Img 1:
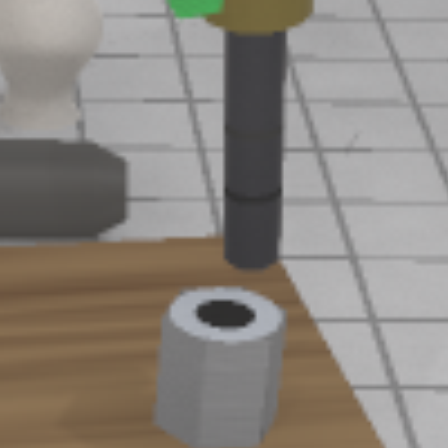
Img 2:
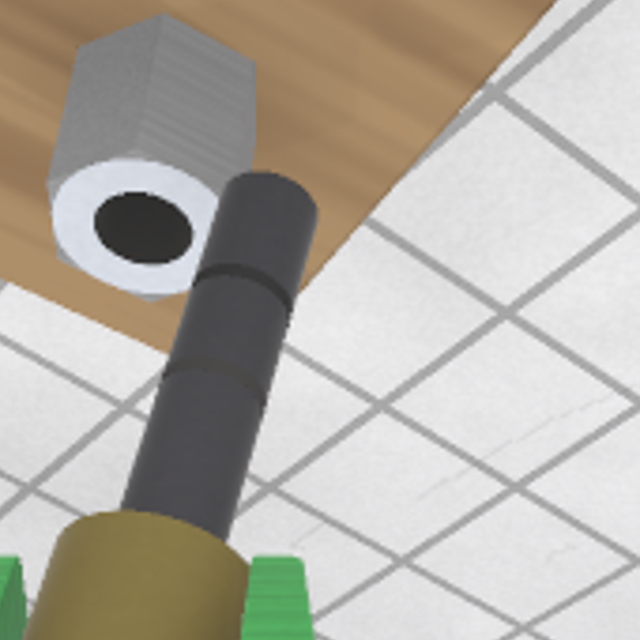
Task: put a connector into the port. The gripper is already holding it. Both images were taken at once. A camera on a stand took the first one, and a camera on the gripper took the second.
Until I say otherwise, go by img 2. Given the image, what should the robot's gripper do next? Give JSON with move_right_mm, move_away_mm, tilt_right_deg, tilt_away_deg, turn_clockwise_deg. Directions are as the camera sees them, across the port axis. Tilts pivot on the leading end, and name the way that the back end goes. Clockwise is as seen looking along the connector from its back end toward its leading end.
{"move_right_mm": -7.8, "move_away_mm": 6.4, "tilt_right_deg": 6, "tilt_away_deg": -2, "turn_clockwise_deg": 0}
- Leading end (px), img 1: (251, 261)
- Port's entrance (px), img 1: (225, 314)
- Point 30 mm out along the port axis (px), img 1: (250, 46)
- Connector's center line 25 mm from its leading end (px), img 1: (255, 52)
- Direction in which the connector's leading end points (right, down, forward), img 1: [0.06, 0.74, 0.67]
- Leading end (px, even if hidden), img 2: (272, 198)
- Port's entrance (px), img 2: (143, 228)
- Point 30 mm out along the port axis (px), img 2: (72, 598)
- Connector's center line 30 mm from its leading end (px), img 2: (157, 576)
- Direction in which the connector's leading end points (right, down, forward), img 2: [0.17, -0.82, 0.55]
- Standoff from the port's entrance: 1.6 mm
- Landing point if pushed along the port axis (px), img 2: (275, 181)
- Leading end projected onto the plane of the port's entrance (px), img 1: (250, 274)
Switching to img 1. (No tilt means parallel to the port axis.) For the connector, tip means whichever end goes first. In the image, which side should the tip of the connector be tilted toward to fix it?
Left
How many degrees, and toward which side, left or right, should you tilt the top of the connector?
4 degrees, right
